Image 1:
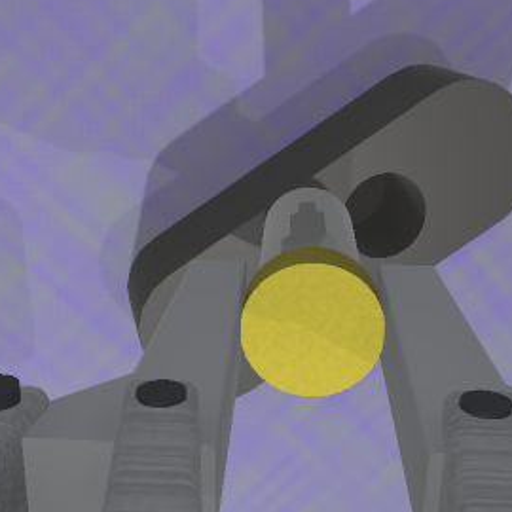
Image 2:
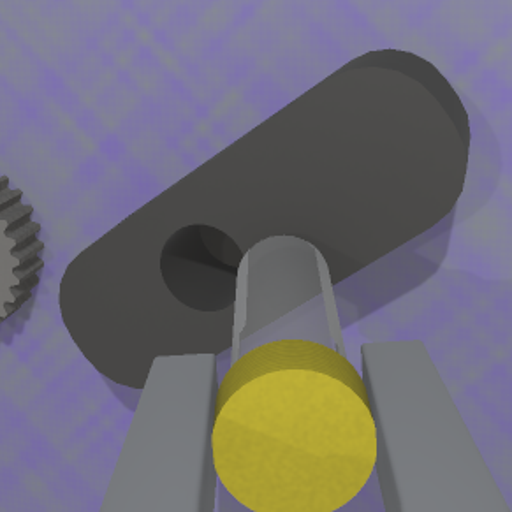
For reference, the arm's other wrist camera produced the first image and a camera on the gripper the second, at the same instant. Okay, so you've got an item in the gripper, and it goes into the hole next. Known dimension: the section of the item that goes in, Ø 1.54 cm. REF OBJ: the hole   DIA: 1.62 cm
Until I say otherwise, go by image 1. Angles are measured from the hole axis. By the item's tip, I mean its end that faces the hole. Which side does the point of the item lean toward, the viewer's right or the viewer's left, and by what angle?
The viewer's right, 15.6°
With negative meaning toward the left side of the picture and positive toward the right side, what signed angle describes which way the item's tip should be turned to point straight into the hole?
-15.6°
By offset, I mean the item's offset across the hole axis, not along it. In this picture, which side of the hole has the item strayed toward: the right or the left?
It has strayed toward the left.
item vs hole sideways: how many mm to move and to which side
15.4 mm, right
